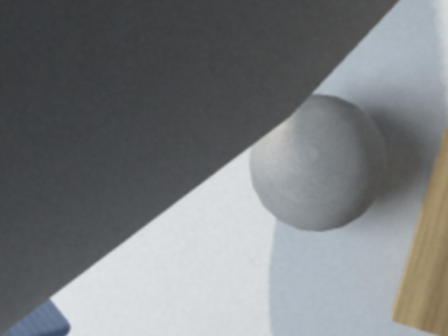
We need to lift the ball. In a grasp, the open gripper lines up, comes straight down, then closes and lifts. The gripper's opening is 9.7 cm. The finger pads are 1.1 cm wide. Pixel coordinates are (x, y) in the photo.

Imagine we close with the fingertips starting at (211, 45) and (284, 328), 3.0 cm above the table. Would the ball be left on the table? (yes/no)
yes
